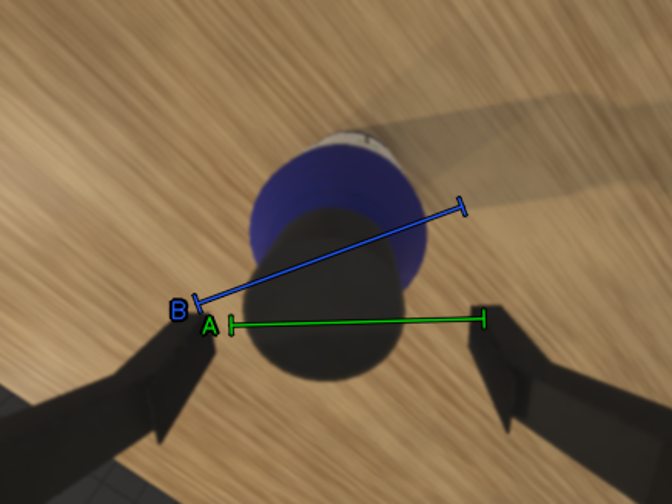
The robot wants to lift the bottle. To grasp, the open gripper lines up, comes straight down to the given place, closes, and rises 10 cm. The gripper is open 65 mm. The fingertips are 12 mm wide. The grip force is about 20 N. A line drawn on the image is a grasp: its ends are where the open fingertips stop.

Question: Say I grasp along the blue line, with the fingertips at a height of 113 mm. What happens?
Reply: It's held firmly, and lifts cleanly.
